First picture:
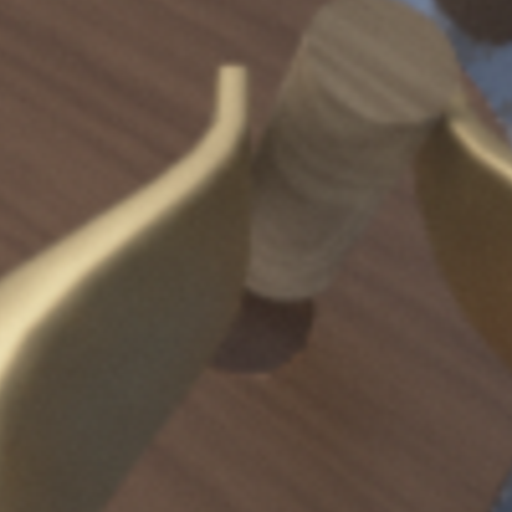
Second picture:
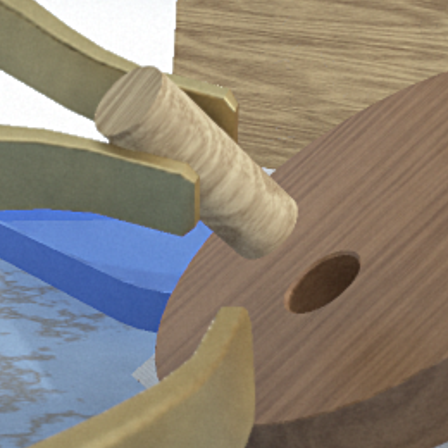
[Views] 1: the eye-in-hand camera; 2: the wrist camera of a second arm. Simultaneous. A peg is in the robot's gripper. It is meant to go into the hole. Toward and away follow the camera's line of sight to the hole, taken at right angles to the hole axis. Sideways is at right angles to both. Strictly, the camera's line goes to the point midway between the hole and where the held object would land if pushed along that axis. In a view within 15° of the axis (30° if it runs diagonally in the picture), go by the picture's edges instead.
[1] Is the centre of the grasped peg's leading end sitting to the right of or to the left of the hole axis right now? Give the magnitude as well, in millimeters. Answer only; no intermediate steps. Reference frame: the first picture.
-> right, 4.9 mm
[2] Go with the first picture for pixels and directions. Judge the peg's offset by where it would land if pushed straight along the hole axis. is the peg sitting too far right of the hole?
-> yes
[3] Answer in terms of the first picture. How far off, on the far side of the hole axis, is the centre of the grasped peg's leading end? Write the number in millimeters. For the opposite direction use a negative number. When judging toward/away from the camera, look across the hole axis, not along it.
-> 0.4
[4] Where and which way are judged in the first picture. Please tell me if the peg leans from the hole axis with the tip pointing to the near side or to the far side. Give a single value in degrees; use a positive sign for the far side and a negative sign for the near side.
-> -1
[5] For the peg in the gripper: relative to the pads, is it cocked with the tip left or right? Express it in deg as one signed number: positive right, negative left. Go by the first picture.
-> -13
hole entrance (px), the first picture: (248, 310)
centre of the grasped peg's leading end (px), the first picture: (280, 242)
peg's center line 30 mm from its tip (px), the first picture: (356, 104)
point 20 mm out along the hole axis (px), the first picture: (239, 245)
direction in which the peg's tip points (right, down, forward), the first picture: [-0.21, 0.56, 0.80]
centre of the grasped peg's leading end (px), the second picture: (265, 226)
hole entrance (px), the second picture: (322, 281)
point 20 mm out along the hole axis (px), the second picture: (267, 207)
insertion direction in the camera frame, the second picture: [0.49, 0.70, 0.52]
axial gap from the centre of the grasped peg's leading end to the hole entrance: 18.8 mm
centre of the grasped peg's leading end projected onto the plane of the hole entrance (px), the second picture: (318, 296)
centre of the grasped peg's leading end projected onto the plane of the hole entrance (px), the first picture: (285, 303)
